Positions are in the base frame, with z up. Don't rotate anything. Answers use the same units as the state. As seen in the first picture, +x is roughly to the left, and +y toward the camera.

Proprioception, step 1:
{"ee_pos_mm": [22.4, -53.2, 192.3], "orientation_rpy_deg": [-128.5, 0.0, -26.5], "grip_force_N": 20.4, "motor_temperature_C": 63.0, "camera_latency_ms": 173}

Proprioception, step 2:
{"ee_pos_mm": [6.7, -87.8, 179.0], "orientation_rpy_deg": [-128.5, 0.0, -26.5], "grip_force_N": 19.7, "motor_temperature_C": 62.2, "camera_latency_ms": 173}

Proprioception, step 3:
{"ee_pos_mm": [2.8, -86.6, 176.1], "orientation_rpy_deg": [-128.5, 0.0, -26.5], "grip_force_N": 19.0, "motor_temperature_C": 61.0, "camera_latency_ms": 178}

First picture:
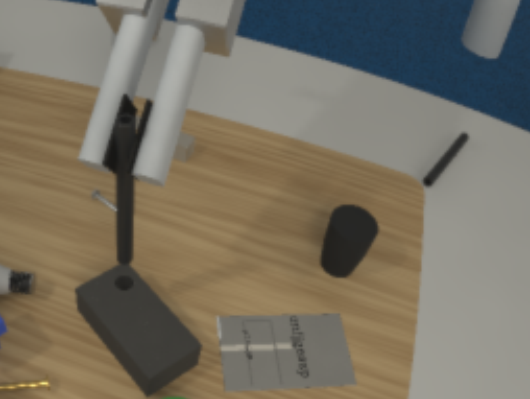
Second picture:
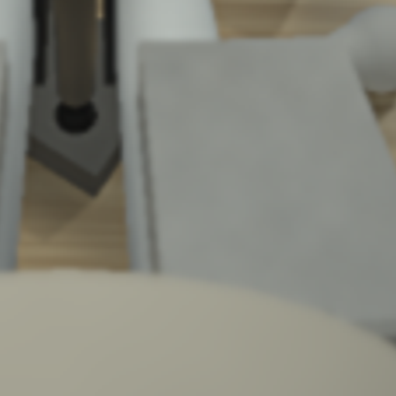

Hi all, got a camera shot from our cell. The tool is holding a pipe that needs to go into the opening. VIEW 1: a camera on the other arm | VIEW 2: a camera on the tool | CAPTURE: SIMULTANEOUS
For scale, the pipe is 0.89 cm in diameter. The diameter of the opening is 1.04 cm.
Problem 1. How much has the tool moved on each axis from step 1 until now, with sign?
[-19.6, -33.4, -16.2]

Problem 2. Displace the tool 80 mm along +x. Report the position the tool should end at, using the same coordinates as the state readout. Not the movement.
[82.8, -86.6, 176.1]
